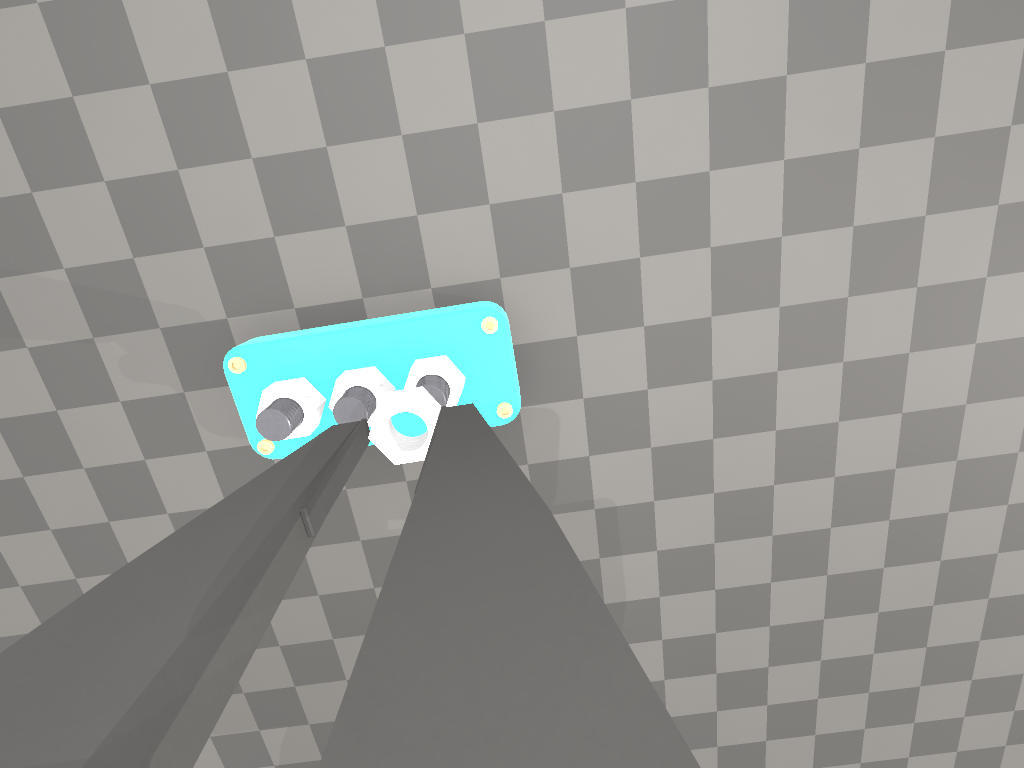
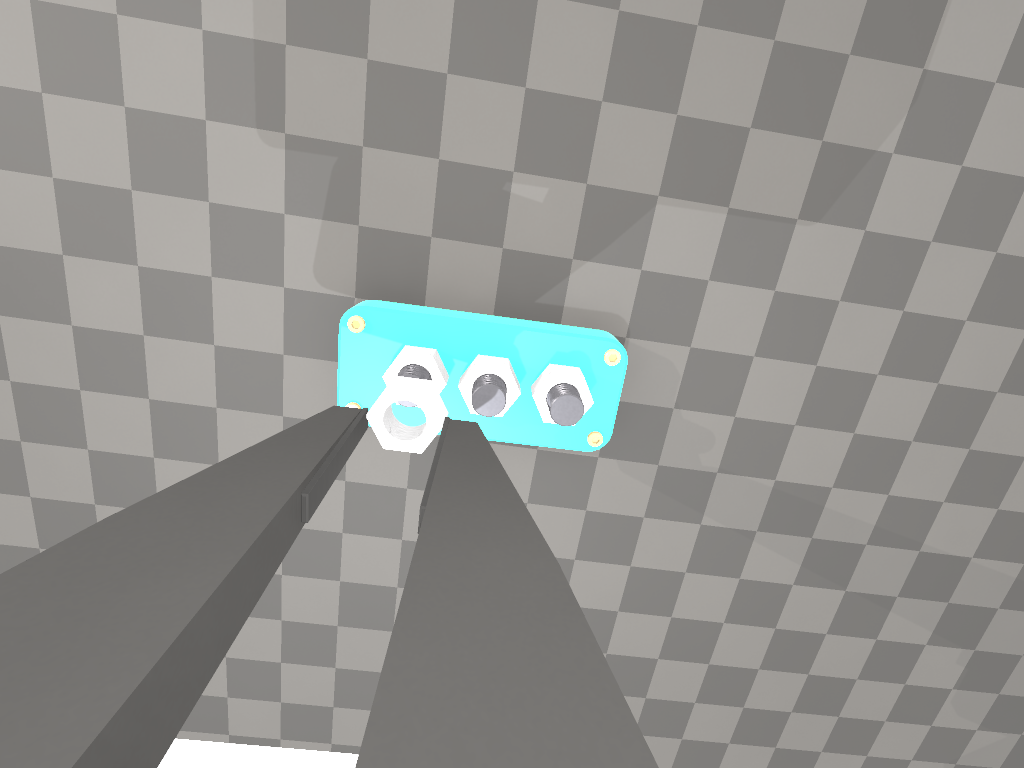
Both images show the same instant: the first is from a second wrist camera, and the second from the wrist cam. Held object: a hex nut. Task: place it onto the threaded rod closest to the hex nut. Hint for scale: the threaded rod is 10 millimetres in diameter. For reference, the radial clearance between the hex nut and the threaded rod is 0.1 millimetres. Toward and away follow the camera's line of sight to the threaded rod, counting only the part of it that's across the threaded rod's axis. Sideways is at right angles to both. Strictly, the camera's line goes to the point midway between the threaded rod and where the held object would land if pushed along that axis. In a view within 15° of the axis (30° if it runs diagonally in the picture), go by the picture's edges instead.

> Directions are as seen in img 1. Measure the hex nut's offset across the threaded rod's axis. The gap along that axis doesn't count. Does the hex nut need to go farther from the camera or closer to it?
Closer to the camera, by 1.4 mm.
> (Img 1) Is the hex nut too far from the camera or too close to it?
Too far from the camera, by 1.4 mm.
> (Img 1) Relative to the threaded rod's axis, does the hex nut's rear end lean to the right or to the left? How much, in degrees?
right, 1°
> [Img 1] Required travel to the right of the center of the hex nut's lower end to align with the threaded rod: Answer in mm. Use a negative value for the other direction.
+2.4
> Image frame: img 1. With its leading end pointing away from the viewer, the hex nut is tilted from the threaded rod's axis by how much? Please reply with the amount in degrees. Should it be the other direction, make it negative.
+1
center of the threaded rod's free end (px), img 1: (428, 402)
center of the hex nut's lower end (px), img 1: (411, 418)
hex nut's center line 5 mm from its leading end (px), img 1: (408, 426)
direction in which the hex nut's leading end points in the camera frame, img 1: [-0.05, -0.31, 0.95]
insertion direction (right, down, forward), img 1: [-0.02, -0.32, 0.95]
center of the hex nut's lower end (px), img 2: (411, 407)
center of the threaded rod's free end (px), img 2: (408, 391)
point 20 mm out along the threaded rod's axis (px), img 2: (393, 419)
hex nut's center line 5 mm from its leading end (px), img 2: (407, 415)
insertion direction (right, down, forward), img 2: [-0.02, -0.32, 0.95]
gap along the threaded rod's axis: 11.0 mm
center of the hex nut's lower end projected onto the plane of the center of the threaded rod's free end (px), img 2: (418, 393)
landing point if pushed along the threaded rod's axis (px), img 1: (418, 403)
